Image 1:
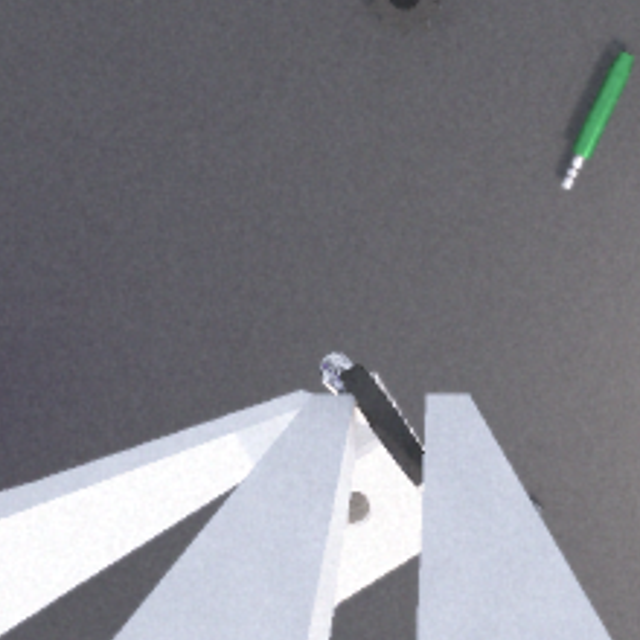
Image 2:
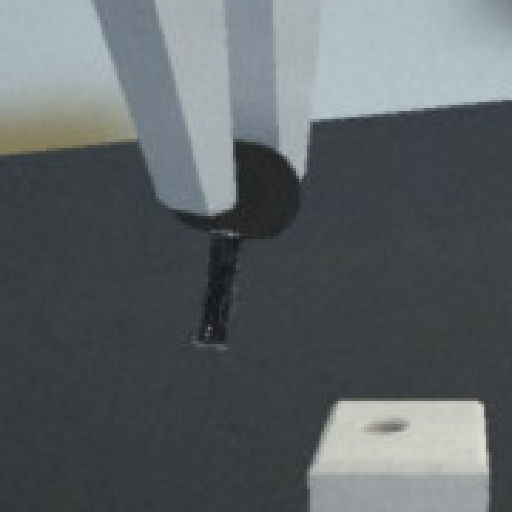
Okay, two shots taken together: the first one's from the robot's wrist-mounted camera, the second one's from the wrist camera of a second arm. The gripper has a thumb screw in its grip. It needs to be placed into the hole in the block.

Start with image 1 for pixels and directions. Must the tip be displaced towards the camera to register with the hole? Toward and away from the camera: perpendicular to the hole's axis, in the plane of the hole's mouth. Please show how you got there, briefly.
Image 1: tip at (334, 368), hole at (352, 509)
Image 2: tip at (210, 346), hole at (382, 424)
Let g be the gap along the axis, d the offset away from image 1's camera, and s the offset to the right in image 1
s ≈ -0.5 mm
In image 1 it looks -20.4 mm out along the axis: 0.46 g + 0.89 d = -20.4
In image 2 it looks 11.5 mm out along the axis: 0.94 g - 0.17 d + 0.29 s = 11.5
Solving: g = 7.5 mm, d = -26.8 mm
Answer: no
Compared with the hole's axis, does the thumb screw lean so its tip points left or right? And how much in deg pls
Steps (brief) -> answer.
Tip at (334, 368)
20 mm back along its center line: (381, 418)
If it were straight, that would be at (339, 421)
The difference has a component of 41.9 px right
At about 7.63 px/mm, that's 41.9 / 7.63 = 5.5 mm
Its rear end leans asin(5.5 / 20) = 16° that way, so its tip points left
Answer: left, 16 degrees
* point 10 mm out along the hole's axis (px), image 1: (356, 540)
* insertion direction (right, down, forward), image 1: [-0.16, -0.17, 0.97]
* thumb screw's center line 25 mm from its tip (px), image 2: (236, 167)
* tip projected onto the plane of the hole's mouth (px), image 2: (214, 398)
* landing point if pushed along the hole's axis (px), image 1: (332, 351)
